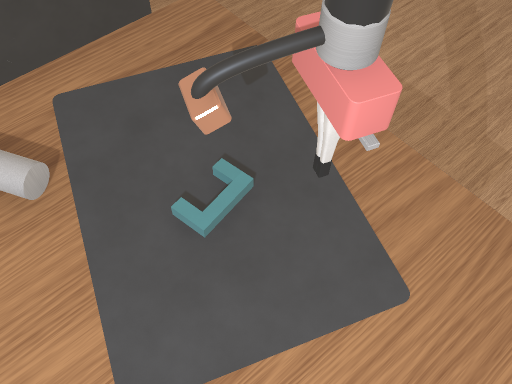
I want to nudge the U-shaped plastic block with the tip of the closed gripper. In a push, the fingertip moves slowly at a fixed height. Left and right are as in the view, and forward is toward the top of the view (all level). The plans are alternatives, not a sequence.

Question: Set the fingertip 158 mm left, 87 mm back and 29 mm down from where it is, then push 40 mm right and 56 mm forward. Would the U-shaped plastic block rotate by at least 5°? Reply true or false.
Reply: false

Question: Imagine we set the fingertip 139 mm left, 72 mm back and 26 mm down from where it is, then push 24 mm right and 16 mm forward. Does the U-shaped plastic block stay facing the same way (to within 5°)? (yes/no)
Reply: no

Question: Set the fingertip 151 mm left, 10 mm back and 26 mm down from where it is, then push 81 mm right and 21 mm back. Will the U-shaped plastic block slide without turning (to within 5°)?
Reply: No

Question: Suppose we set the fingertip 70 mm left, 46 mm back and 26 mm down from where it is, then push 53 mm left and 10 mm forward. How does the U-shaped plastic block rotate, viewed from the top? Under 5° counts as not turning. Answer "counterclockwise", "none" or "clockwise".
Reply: clockwise

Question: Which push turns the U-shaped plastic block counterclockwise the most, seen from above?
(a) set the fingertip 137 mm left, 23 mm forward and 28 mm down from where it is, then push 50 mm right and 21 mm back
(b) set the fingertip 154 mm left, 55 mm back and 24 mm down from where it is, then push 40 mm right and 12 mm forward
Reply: (b)

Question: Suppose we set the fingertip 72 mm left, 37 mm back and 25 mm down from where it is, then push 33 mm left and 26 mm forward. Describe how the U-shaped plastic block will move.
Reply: It slides, and turns counterclockwise by about 25° (seen from above).
